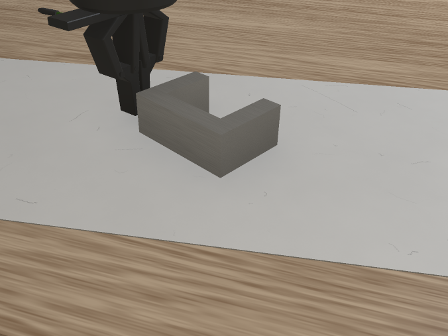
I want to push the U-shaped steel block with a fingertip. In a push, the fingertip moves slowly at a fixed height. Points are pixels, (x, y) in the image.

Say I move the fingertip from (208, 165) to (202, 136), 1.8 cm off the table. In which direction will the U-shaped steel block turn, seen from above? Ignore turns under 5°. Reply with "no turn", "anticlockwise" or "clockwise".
anticlockwise
